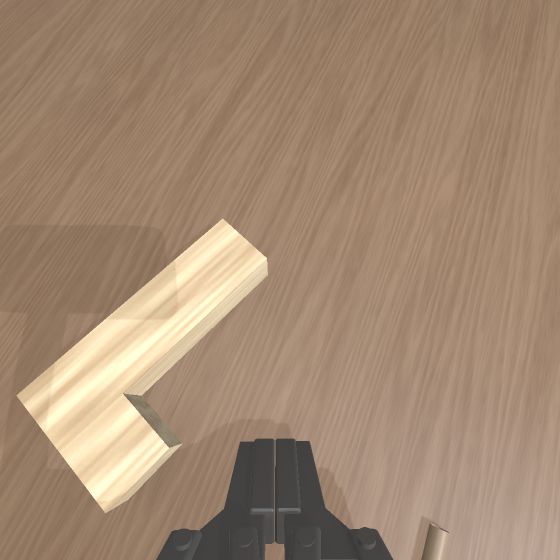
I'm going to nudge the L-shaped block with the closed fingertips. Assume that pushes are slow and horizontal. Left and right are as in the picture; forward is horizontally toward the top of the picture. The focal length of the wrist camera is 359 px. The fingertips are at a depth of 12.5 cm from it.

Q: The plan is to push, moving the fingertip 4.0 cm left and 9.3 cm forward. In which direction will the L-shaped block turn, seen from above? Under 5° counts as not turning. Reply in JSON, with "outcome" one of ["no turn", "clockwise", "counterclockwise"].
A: {"outcome": "counterclockwise"}

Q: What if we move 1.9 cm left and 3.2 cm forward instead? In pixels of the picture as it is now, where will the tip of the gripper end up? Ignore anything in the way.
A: (225, 360)

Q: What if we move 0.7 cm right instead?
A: (295, 452)

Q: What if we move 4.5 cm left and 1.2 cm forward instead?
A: (148, 415)
